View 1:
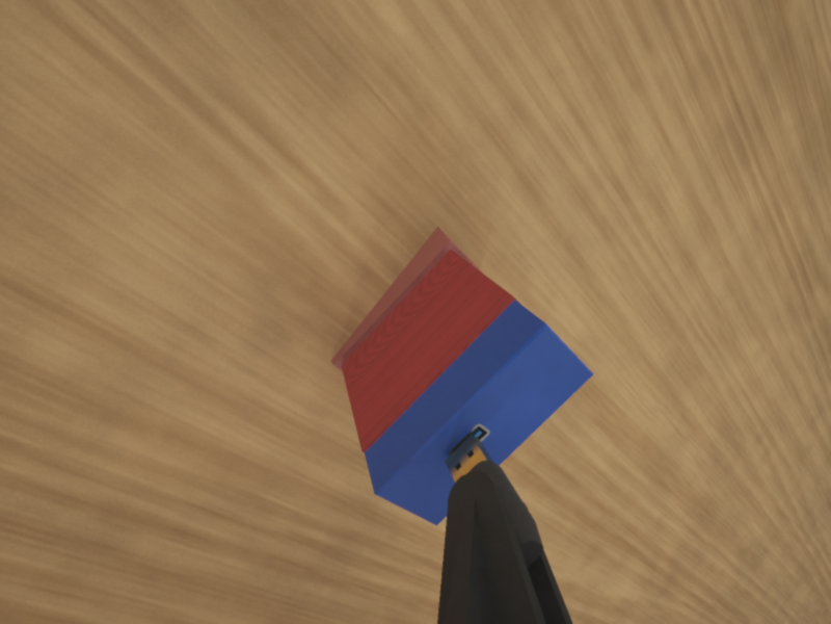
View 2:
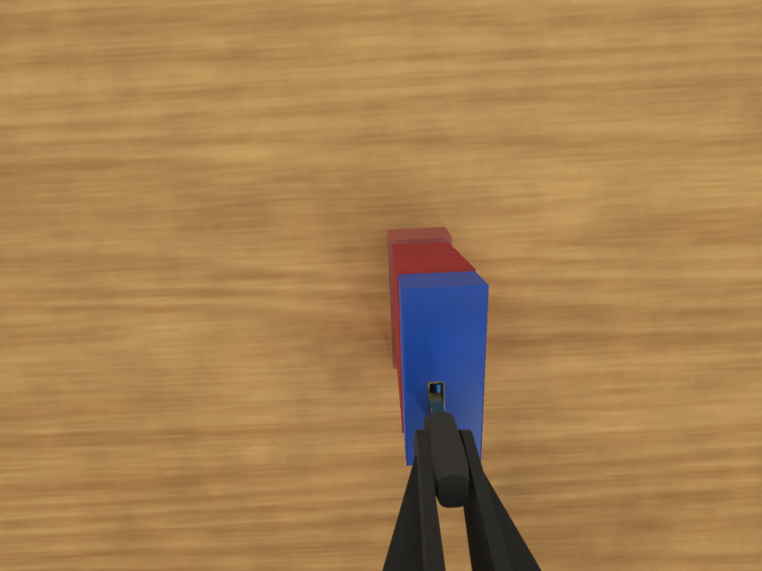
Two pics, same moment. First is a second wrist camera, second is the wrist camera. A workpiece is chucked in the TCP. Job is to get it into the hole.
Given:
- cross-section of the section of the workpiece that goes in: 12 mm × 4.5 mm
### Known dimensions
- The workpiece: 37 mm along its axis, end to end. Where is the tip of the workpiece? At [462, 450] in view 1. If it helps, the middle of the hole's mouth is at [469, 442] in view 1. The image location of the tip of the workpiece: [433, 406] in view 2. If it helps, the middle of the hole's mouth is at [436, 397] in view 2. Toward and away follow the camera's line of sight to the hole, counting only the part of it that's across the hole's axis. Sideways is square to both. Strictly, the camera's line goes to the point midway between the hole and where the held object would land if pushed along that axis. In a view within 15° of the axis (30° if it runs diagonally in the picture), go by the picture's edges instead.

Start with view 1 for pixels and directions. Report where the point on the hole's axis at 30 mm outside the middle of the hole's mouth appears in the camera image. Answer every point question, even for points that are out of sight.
[516, 523]
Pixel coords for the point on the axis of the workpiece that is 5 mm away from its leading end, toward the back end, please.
[468, 461]
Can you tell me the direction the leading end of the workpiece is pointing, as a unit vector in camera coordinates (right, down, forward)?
[-0.28, -0.40, 0.88]
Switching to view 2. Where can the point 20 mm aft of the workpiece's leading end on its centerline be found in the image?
[443, 446]
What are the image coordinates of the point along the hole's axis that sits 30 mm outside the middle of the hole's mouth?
[452, 460]
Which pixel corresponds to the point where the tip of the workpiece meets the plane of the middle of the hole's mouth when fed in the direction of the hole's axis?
[433, 404]
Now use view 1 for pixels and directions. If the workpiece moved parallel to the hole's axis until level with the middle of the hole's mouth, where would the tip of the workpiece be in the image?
[460, 447]
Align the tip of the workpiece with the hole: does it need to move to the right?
Yes
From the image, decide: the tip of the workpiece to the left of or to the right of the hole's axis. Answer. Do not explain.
Left
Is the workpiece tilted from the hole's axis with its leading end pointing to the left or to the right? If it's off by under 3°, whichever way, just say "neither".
neither
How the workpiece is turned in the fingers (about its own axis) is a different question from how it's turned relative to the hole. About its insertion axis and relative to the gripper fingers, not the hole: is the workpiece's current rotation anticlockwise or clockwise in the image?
anticlockwise
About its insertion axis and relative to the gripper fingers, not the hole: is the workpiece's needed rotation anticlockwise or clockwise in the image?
clockwise
